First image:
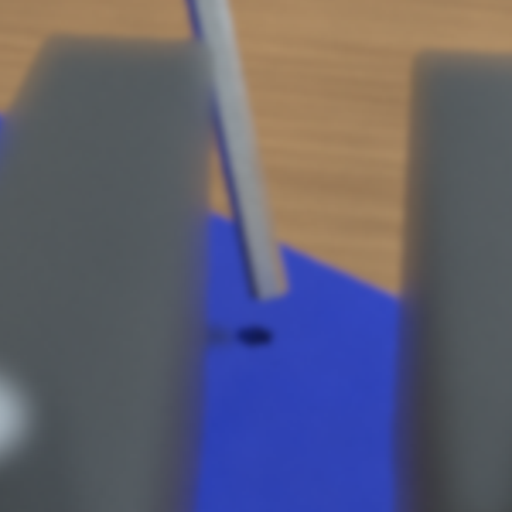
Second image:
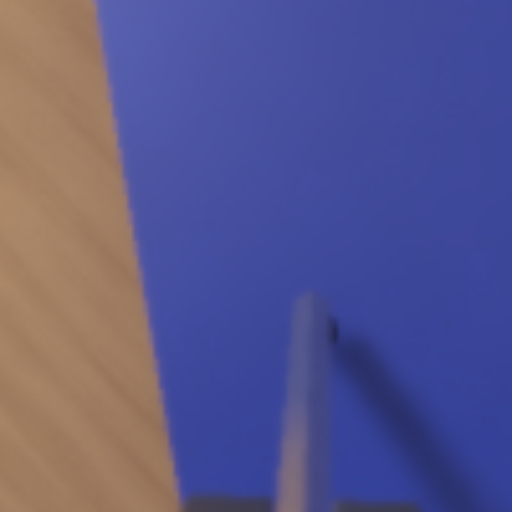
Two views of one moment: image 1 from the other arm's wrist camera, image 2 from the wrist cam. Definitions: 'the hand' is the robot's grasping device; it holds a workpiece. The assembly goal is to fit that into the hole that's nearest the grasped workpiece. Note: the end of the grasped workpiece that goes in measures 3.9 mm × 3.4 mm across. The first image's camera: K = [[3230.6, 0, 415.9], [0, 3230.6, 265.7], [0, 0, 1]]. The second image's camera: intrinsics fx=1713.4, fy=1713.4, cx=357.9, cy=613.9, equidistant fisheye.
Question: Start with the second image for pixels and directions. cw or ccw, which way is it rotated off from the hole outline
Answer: cw
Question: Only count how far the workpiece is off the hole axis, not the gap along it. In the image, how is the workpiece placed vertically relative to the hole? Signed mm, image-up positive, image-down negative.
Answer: +1.7 mm
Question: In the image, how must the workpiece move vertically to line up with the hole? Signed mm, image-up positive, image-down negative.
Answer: -1.7 mm
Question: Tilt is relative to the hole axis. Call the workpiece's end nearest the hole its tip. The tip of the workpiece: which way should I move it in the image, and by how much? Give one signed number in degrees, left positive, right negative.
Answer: -3°
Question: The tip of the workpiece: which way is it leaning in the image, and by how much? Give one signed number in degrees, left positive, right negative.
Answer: 3°
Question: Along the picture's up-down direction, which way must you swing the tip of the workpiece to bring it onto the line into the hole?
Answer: Downward
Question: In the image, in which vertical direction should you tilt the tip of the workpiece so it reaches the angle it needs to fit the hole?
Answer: Down
